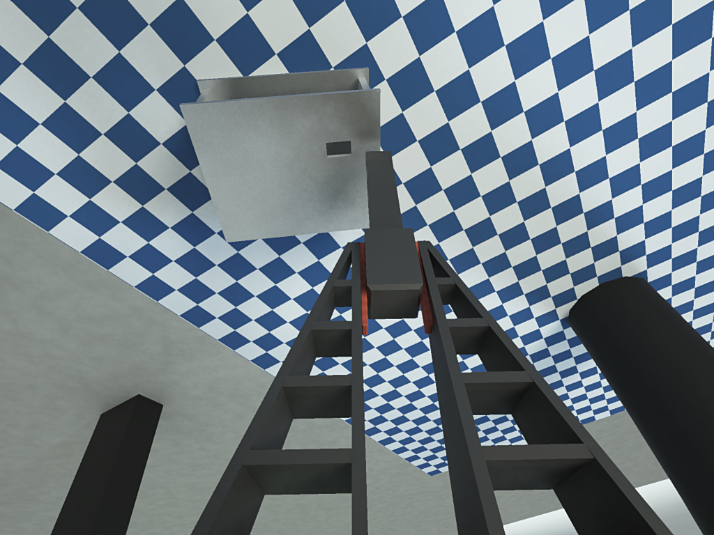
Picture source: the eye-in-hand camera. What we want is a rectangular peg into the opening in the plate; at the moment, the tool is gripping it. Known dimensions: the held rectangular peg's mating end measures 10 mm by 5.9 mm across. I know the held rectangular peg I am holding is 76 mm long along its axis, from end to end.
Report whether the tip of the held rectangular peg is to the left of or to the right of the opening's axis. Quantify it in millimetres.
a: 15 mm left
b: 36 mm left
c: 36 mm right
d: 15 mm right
d
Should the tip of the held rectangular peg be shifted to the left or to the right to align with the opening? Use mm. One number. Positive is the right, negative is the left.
-15
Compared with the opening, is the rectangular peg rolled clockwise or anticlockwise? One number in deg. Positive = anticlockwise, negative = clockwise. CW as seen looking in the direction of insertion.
-1.0
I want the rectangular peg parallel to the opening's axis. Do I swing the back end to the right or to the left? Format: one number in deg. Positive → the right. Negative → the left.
6.8
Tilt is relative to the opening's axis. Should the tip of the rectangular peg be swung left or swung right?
It should be swung left.
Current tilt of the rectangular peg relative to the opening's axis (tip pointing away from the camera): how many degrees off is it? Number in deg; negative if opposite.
-2.2
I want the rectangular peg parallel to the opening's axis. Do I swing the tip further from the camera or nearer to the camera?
Further
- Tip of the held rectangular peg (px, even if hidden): (378, 157)
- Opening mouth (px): (339, 149)
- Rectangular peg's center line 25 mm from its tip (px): (381, 192)
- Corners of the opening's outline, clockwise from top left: (325, 142), (351, 140), (351, 155), (327, 157)
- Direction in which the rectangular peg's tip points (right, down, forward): [-0.01, -0.71, 0.70]
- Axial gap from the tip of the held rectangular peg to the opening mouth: 11 mm
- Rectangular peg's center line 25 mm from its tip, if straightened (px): (389, 188)
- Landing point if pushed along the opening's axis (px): (373, 145)
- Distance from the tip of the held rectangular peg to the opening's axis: 15 mm
